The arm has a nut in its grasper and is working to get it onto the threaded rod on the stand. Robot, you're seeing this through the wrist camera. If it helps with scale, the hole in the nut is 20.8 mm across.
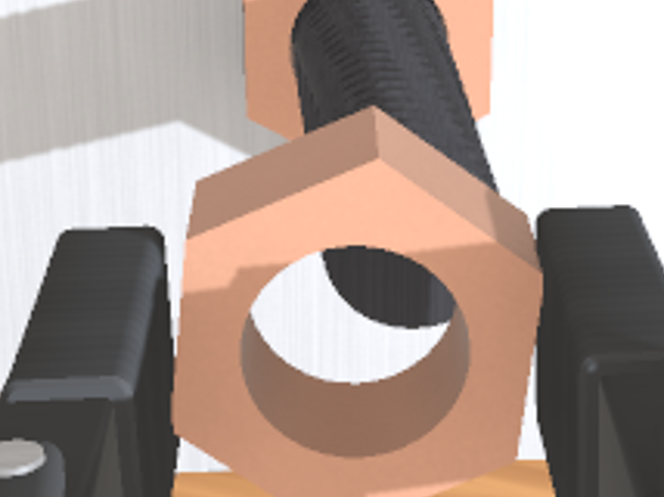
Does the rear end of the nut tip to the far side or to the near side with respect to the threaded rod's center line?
near side
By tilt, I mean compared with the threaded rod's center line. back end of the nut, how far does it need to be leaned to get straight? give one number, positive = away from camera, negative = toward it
+5°
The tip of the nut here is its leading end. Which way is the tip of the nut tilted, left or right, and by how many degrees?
Right, 2 degrees
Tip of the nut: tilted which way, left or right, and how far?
2° to the right
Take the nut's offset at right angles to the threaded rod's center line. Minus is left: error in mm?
-7.1 mm
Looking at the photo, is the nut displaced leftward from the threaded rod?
Yes
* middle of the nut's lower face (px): (352, 286)
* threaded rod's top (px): (416, 247)
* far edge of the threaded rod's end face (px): (431, 324)
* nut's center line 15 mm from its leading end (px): (355, 345)
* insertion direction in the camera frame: [-0.11, -0.46, 0.88]
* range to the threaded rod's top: 20.3 cm
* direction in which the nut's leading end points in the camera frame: [-0.05, -0.39, 0.92]
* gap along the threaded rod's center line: 8.0 mm
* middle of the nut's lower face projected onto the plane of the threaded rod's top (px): (347, 252)
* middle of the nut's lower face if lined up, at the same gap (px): (424, 280)
